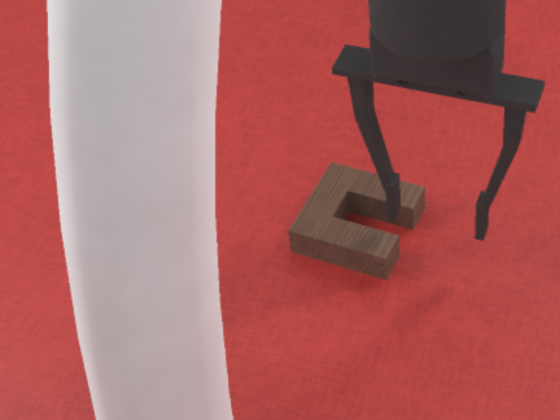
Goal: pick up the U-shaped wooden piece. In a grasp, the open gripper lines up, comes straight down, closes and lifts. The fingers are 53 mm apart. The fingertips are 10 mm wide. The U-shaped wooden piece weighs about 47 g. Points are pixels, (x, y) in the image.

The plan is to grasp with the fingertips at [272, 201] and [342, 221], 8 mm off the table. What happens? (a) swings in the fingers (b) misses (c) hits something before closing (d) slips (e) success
e
